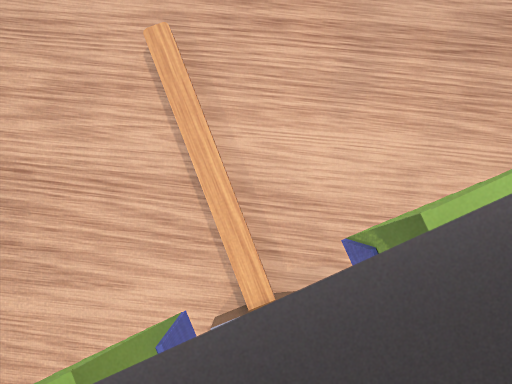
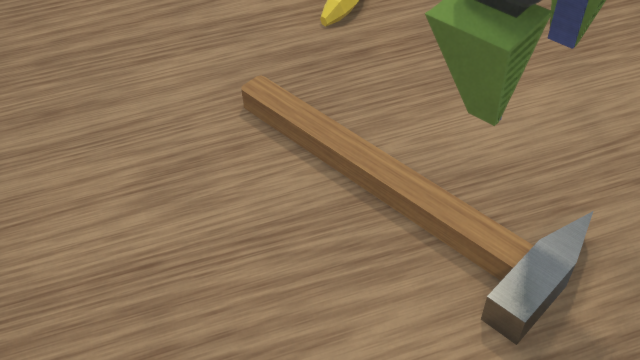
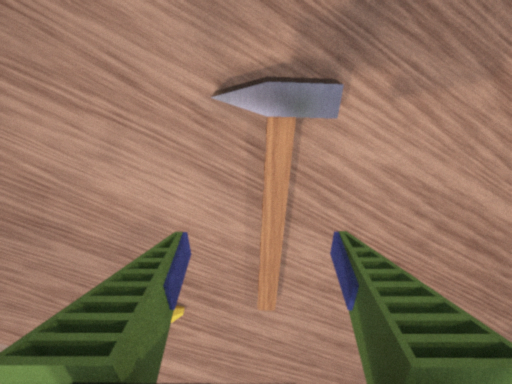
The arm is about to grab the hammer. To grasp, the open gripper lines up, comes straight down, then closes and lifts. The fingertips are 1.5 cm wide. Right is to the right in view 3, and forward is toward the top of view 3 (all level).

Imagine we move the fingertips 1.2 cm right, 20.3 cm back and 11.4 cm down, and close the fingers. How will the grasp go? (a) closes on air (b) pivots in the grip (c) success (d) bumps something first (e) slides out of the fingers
b

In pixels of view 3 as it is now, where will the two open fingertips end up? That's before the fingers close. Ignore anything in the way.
(240, 304) and (296, 305)
